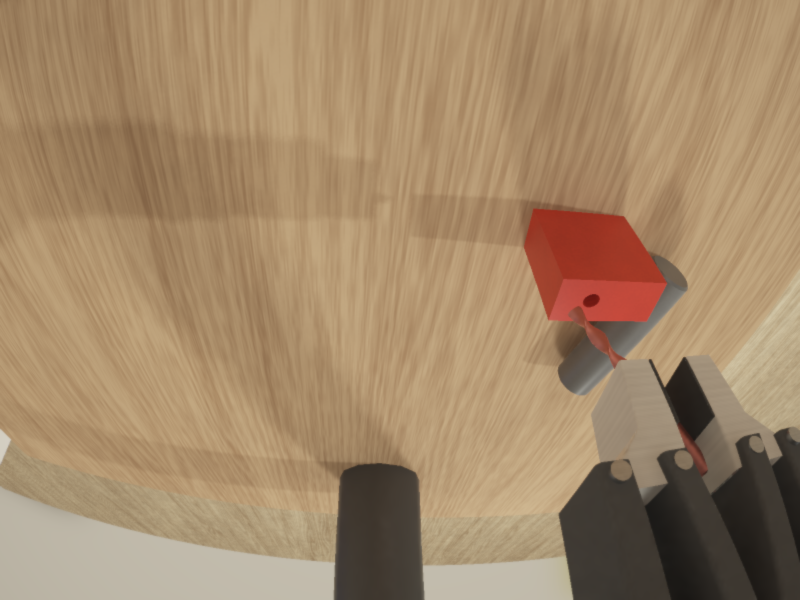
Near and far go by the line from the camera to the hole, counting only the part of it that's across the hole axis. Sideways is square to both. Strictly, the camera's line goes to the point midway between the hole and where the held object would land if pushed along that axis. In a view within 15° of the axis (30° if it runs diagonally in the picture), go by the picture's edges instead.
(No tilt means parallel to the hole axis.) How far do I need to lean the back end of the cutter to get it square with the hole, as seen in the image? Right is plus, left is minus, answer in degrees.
-18.4°
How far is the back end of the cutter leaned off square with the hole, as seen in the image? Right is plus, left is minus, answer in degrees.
18.4°
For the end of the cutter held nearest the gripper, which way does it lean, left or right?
right
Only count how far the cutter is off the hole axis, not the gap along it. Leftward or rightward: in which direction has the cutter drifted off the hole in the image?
Leftward
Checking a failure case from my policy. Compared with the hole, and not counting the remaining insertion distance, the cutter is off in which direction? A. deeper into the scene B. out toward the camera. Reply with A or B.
B
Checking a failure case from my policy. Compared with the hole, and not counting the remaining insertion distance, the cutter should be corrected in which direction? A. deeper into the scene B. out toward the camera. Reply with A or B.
A
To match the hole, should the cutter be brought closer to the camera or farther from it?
Farther
